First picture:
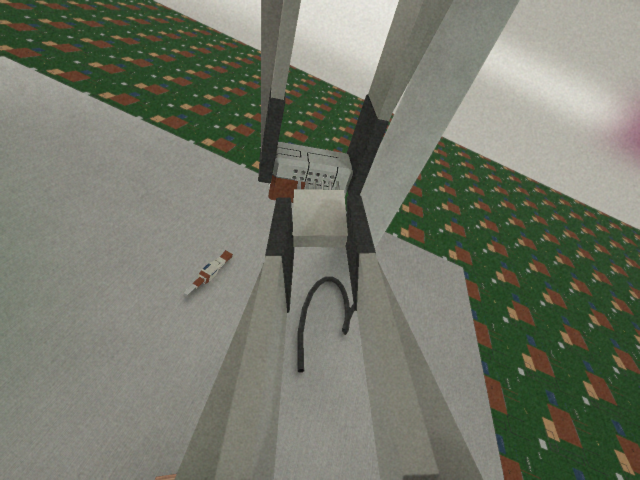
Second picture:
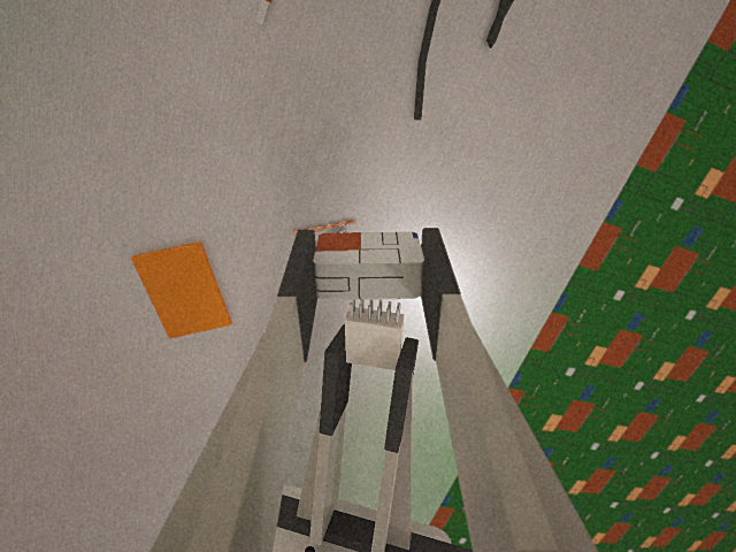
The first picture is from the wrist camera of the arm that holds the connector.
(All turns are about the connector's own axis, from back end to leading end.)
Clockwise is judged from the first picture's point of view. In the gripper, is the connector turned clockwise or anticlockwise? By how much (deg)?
4° clockwise
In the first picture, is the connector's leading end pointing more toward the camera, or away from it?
Away
